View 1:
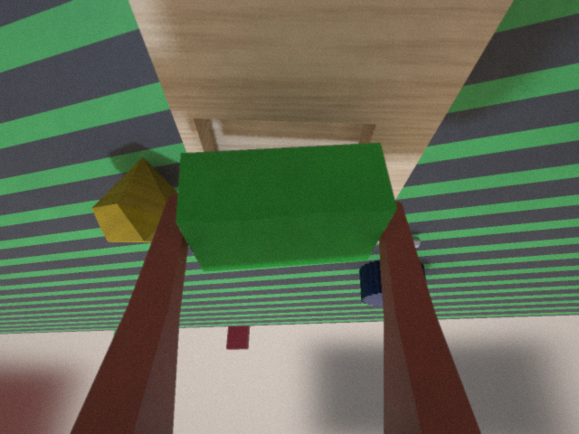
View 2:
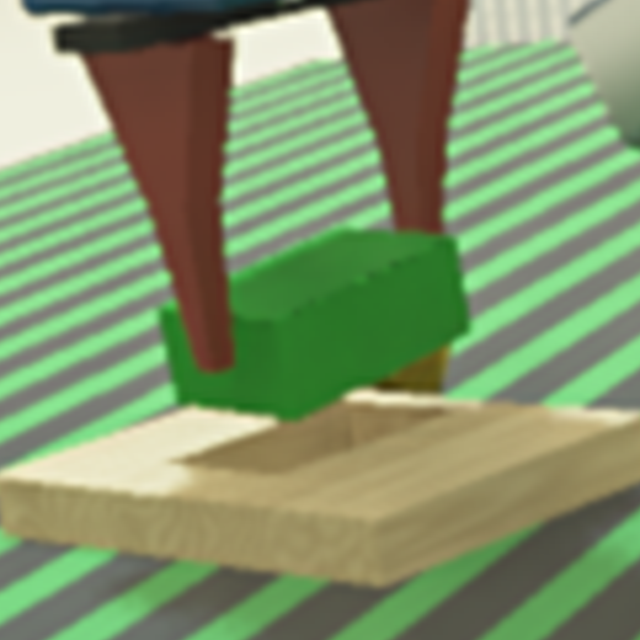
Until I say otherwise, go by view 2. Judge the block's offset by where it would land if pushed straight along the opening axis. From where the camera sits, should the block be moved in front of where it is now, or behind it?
behind
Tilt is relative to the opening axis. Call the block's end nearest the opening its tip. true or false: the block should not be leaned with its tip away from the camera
true
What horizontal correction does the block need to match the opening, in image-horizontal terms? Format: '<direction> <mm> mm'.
left 4.4 mm
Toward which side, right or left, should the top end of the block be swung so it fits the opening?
right
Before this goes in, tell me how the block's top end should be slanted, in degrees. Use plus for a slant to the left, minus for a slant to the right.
-3°
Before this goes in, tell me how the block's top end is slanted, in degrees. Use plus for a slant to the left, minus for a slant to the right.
+3°
